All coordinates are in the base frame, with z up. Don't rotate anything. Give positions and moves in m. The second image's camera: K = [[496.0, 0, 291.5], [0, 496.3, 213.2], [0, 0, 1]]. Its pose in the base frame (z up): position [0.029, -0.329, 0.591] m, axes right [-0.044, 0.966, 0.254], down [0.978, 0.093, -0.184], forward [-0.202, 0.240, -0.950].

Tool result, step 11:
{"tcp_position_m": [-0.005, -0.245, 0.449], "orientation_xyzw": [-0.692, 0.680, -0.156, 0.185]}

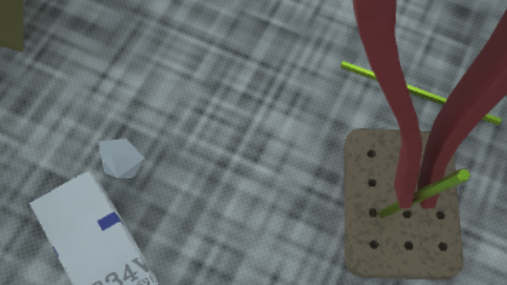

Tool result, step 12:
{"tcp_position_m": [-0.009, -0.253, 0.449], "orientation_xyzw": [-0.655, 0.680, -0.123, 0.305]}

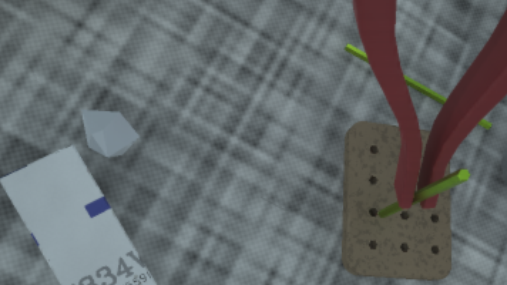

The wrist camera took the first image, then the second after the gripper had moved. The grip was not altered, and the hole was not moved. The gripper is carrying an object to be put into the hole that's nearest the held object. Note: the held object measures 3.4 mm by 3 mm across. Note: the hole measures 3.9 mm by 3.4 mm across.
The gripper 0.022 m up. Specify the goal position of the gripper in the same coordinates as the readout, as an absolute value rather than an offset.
[-0.009, -0.253, 0.471]
